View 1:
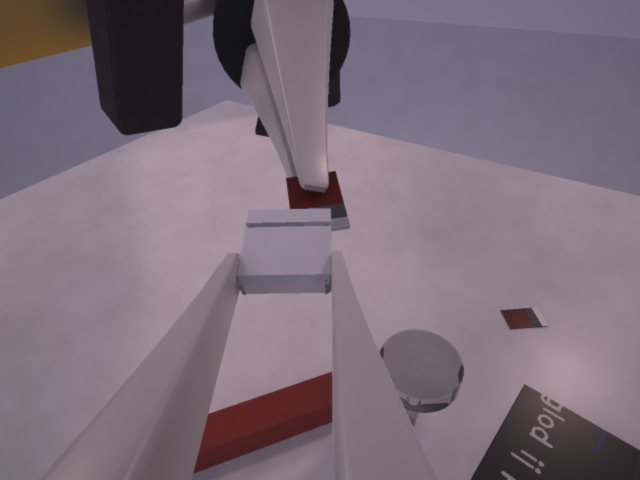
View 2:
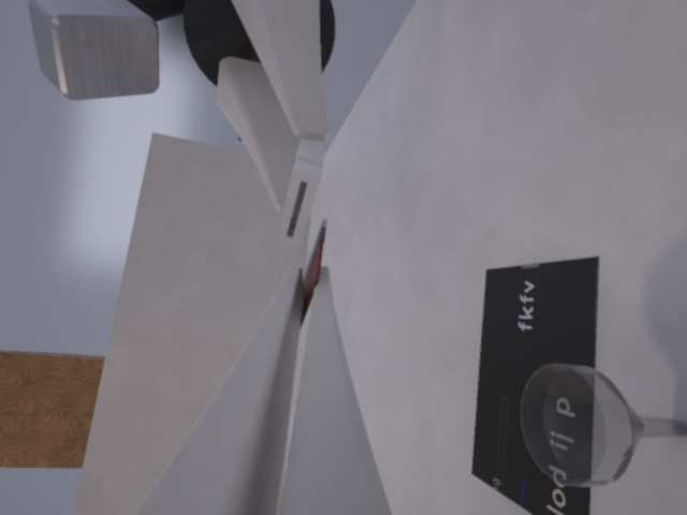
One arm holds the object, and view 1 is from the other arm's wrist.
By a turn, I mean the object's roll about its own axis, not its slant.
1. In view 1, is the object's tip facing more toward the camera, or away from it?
Toward

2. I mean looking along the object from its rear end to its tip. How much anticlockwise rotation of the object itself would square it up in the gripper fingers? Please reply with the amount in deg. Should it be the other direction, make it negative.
22

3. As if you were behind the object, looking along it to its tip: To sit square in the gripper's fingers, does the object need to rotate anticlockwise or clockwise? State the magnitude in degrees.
Anticlockwise, 22°
